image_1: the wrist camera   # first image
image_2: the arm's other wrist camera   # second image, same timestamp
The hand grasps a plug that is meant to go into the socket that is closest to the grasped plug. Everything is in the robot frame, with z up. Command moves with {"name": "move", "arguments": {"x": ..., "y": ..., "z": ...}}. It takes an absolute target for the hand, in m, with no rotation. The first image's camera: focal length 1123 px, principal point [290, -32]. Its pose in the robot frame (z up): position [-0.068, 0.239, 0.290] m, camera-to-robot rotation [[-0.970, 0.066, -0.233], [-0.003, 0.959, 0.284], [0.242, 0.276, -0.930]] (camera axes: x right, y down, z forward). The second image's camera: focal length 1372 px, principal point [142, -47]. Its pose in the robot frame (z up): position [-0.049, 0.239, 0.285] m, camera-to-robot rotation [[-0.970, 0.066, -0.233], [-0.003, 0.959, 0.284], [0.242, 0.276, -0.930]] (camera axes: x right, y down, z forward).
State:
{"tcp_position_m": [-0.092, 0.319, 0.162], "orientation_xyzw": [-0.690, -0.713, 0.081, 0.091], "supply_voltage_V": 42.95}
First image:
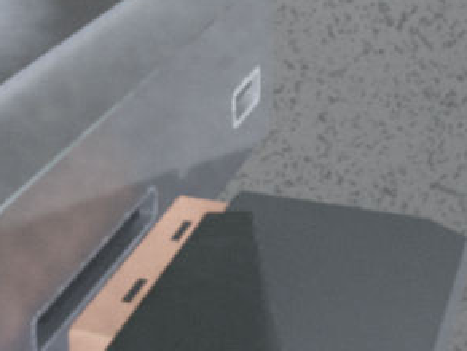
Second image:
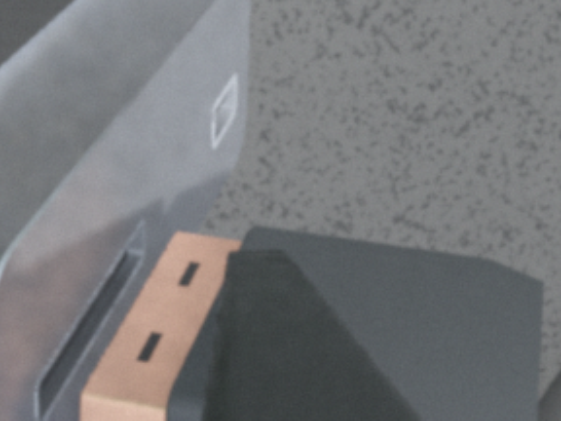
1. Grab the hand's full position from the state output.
[-0.092, 0.319, 0.162]

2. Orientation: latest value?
[-0.690, -0.713, 0.081, 0.091]

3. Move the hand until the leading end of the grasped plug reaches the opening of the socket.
{"name": "move", "arguments": {"x": -0.088, "y": 0.319, "z": 0.160}}
